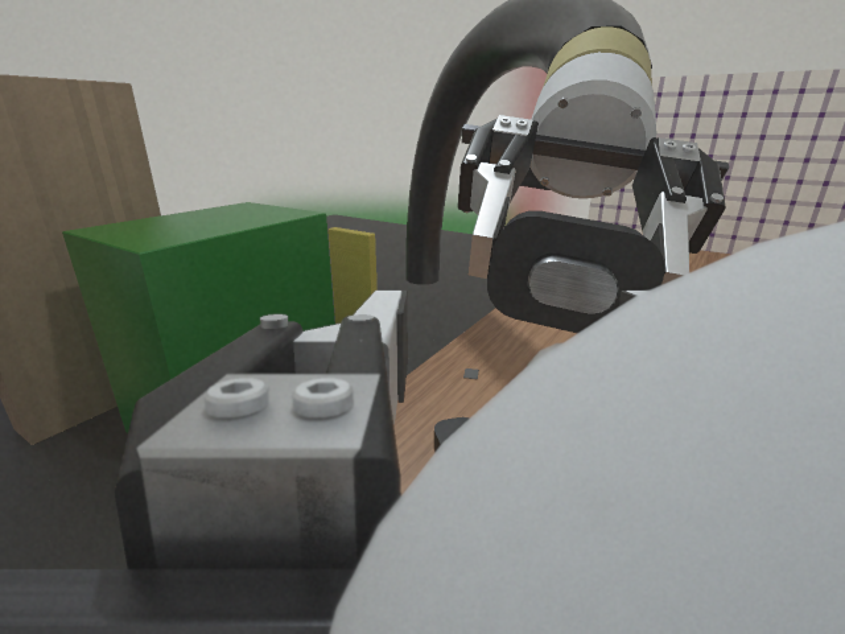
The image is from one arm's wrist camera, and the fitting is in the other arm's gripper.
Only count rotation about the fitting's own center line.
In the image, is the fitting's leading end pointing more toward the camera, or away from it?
toward
